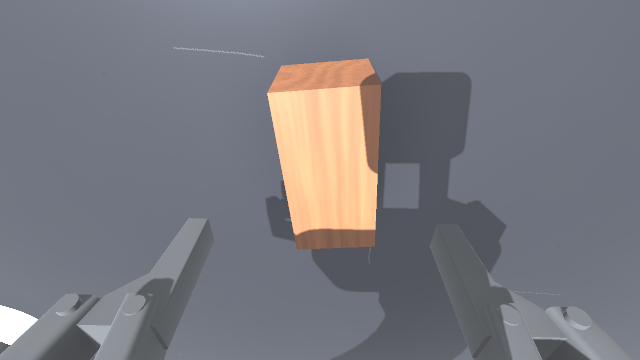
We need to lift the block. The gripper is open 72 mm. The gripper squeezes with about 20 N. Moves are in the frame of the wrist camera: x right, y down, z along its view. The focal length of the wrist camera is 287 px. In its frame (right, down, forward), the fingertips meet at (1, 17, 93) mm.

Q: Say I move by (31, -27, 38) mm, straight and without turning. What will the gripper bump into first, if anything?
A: The block

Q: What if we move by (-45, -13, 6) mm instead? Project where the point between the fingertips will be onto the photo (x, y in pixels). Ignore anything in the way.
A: (190, 191)

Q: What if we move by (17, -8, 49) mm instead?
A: (356, 199)

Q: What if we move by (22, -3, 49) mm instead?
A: (365, 208)
